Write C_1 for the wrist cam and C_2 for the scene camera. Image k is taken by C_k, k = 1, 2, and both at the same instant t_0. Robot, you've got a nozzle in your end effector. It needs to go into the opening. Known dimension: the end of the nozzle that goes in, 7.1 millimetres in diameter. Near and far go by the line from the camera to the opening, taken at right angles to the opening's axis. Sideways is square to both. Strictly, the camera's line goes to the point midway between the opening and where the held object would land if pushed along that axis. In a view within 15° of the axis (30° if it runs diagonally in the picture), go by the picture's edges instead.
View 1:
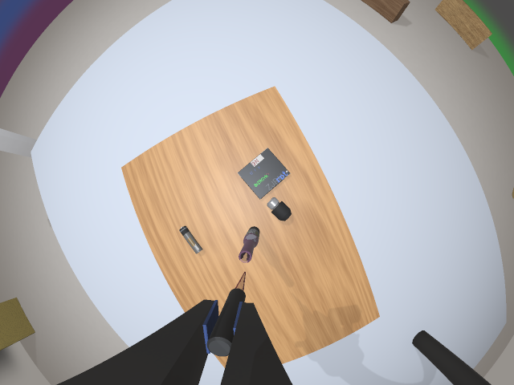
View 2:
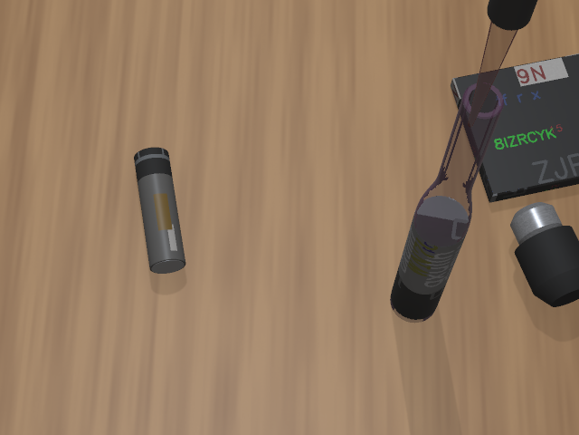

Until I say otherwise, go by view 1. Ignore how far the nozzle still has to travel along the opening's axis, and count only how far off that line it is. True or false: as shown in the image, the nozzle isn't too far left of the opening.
True
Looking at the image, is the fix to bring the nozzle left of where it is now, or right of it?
The fix is to bring it left.
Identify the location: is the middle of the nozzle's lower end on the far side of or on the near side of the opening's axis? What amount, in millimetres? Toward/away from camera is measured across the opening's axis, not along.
11.7 mm to the far side
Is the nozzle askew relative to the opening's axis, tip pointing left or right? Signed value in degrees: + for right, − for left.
1
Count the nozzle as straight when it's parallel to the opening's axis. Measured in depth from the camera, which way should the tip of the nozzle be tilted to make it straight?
Toward the camera
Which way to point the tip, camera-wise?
Toward the camera.
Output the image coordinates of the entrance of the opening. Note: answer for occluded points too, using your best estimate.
[245, 256]
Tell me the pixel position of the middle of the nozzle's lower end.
[245, 272]
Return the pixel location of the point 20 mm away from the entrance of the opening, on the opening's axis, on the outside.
[242, 263]
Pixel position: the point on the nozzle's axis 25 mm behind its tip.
[241, 282]
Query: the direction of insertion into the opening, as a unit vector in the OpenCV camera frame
[0.02, 0.05, 1.00]
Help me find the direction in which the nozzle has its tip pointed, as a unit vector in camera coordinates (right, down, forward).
[0.03, 0.09, 1.00]
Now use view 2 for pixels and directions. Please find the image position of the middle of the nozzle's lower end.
[470, 124]
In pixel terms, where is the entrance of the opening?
[483, 100]
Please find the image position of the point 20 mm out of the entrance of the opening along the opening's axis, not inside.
[496, 61]
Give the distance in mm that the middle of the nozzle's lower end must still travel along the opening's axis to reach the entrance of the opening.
6.0 mm
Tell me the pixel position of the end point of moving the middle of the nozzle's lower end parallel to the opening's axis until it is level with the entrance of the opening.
[466, 135]
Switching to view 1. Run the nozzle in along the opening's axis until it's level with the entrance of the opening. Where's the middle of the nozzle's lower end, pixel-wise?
[245, 270]
